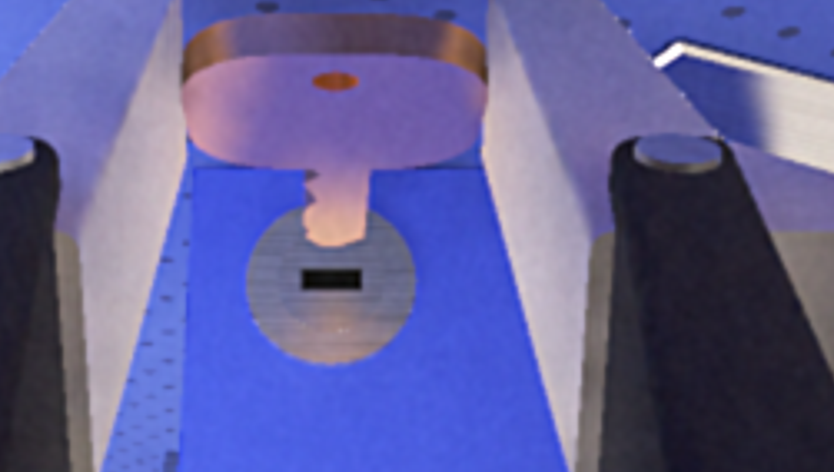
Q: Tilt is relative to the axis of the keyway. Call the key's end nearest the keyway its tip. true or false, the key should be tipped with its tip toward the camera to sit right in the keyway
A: true
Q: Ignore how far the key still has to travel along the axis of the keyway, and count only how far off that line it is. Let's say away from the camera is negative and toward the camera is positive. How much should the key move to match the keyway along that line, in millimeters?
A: +0.9 mm
